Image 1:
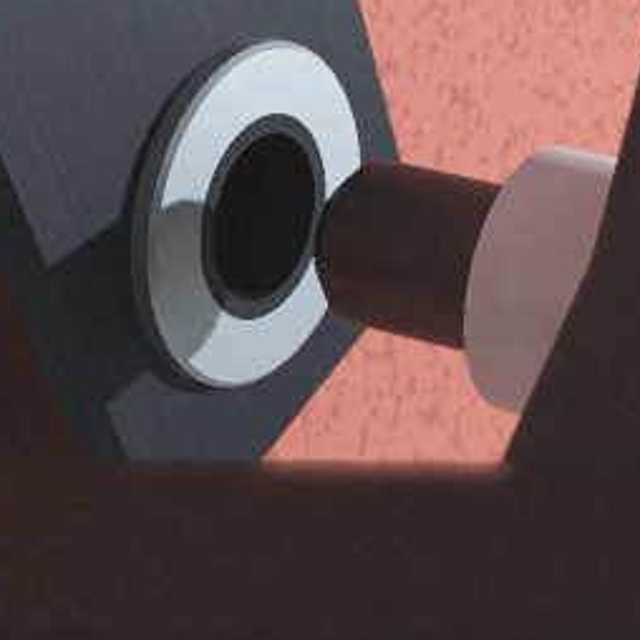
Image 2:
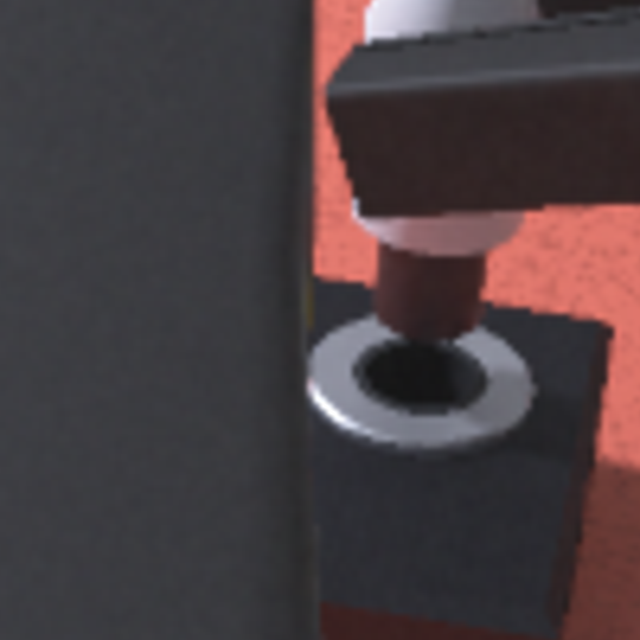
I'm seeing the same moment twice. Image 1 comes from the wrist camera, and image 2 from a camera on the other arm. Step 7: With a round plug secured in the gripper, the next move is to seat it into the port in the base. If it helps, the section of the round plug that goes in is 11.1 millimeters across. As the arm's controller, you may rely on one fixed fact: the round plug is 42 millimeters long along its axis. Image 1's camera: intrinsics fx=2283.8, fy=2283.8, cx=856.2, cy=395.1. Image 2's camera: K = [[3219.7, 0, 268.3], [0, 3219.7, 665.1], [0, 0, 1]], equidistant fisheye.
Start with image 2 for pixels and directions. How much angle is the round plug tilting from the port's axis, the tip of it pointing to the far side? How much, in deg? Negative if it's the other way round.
0
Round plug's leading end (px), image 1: (347, 236)
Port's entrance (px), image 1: (265, 217)
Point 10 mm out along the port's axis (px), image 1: (394, 247)
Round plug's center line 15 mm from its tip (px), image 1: (548, 283)
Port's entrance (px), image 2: (420, 375)
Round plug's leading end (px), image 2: (425, 324)
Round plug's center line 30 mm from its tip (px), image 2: (451, 68)
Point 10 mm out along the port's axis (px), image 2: (428, 295)
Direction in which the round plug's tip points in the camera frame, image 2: [-0.05, 0.76, 0.65]
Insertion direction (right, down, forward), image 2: [-0.06, 0.76, 0.65]
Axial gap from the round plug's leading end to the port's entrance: 0.0064 m
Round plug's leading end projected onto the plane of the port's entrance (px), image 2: (420, 375)
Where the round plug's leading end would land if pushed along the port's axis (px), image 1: (264, 217)
